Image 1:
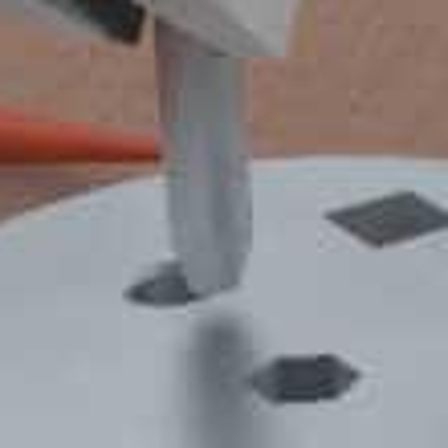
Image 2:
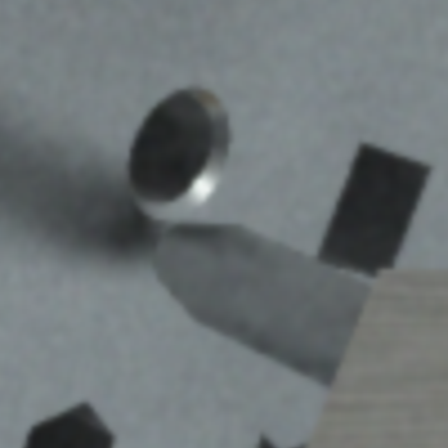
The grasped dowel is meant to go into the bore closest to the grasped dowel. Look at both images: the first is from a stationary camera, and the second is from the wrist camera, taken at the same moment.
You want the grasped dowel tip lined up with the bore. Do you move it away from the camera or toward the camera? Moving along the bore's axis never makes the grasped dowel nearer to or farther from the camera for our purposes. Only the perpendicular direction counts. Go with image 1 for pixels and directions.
away
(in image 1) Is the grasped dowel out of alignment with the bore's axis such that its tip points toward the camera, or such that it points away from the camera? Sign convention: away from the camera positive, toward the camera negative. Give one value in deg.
0
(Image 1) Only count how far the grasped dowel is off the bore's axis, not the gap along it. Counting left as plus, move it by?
4.0 mm
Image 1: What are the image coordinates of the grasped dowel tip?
[214, 283]
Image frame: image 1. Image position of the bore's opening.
[171, 283]
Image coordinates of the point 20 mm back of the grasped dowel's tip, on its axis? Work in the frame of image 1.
[200, 77]
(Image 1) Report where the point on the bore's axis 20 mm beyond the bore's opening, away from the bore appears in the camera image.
[155, 81]
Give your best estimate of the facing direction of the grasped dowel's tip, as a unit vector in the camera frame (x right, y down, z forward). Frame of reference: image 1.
[0.04, 0.93, 0.37]
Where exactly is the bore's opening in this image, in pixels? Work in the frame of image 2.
[179, 154]
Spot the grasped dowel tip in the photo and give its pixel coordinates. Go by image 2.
[178, 253]
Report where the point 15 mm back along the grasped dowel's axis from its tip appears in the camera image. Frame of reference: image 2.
[331, 327]
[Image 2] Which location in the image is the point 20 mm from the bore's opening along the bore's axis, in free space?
[388, 247]
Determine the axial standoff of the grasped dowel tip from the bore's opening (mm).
2.2 mm
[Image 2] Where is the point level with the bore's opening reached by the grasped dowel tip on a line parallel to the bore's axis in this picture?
[157, 243]
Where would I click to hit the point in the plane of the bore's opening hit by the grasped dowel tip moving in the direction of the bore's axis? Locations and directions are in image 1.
[216, 305]
